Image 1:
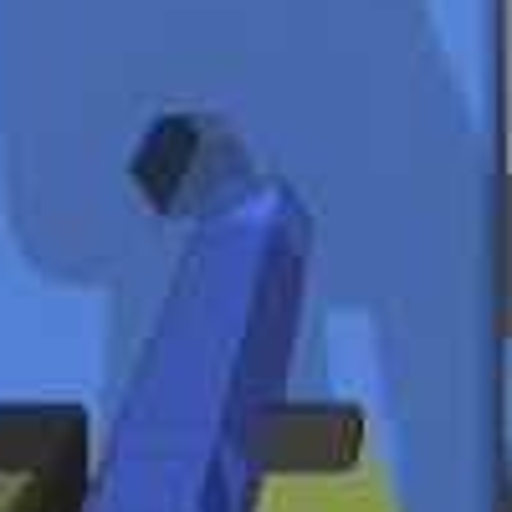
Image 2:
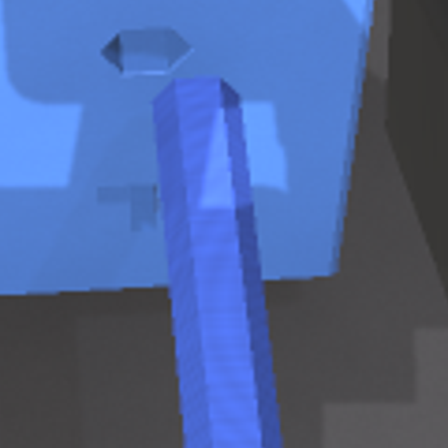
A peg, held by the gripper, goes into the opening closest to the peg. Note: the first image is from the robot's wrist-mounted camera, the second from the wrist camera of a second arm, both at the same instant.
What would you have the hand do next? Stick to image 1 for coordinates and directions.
Shift the peg 6 mm left and 4 mm up in the image. Then guide it straight in.
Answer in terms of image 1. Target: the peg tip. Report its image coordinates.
[253, 228]
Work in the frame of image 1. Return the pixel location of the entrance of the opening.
[191, 170]
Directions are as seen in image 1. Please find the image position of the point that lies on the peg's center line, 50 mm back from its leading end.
[209, 380]
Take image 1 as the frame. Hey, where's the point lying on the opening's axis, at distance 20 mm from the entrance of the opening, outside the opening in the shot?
[169, 219]
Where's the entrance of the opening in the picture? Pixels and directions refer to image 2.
[145, 52]
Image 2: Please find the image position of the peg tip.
[196, 98]
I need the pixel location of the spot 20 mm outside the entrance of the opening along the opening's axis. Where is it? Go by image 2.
[158, 193]
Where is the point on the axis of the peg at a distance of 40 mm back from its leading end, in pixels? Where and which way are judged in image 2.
[227, 390]
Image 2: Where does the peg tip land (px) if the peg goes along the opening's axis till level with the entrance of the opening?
[193, 69]
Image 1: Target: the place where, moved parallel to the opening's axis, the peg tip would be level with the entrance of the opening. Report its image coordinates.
[256, 217]
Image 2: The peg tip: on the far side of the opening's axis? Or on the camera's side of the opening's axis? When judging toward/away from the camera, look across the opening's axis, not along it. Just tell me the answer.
far side
